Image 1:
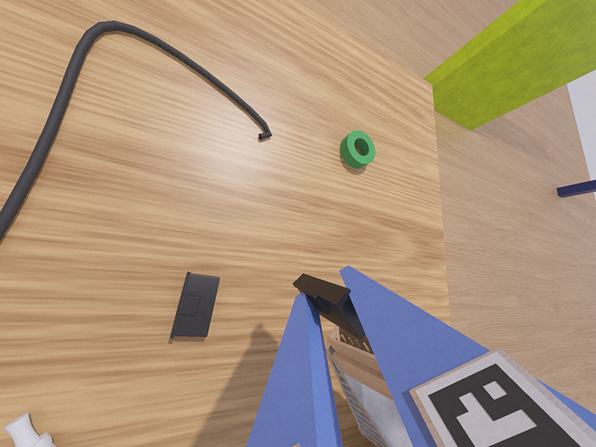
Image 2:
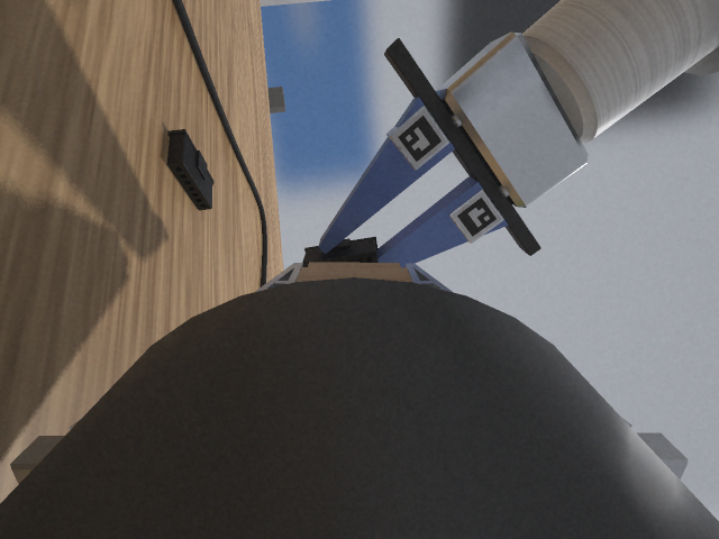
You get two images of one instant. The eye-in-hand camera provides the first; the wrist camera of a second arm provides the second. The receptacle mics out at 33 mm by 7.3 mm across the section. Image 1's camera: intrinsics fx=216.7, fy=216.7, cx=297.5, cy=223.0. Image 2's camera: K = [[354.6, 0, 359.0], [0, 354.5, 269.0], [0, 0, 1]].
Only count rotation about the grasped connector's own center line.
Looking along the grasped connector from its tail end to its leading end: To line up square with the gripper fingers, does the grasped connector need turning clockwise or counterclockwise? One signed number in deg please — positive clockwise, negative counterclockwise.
31
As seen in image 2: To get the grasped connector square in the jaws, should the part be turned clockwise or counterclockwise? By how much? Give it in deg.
Counterclockwise, 31°
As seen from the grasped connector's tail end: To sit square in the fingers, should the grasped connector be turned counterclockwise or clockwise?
Clockwise
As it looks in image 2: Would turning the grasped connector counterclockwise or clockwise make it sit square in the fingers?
Counterclockwise
